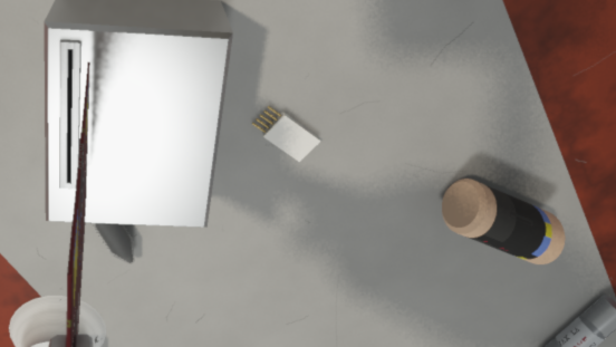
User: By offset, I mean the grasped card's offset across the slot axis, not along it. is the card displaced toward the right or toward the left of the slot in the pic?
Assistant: toward the right

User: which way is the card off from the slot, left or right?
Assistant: right

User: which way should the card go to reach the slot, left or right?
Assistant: left

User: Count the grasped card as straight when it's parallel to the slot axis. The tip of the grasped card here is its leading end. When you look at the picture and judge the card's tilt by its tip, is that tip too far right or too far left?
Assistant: The tip is too far left.

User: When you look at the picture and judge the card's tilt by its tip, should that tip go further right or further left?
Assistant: The tip should go further right.

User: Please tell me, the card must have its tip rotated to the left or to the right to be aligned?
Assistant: To the right.
